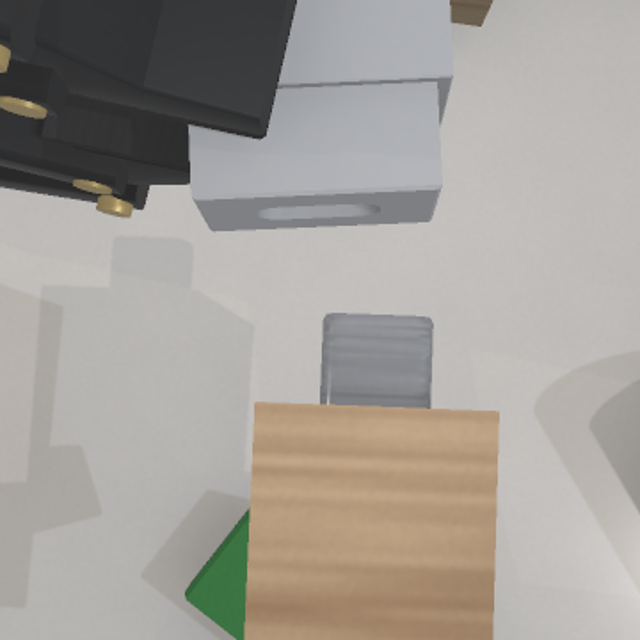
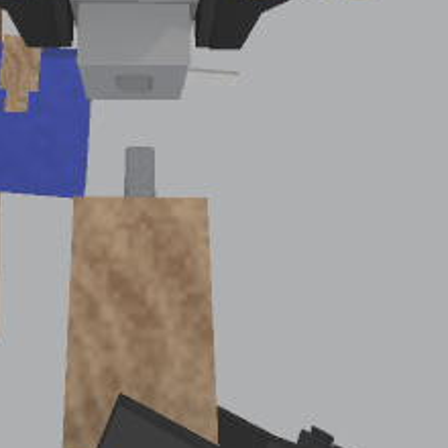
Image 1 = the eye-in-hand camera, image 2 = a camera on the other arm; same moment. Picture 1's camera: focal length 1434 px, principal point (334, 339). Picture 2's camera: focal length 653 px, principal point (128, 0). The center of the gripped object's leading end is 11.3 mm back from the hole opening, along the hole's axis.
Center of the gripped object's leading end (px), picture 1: (378, 317)
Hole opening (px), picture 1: (319, 211)
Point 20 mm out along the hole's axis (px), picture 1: (327, 405)
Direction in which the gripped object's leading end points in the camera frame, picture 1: [0.04, -0.99, 0.10]
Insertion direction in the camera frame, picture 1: [-0.04, -0.99, 0.10]
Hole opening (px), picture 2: (133, 84)
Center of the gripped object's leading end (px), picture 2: (139, 153)
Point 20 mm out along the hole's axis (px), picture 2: (132, 200)
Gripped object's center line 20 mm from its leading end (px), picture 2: (139, 274)
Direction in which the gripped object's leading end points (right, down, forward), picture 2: [0.01, -0.89, 0.45]
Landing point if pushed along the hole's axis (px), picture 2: (139, 91)
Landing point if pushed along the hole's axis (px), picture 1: (373, 207)

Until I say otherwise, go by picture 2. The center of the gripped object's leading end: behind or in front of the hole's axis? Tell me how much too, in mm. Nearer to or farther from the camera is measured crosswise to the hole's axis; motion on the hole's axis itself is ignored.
6 mm behind

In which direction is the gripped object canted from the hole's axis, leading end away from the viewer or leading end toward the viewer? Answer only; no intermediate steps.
Away
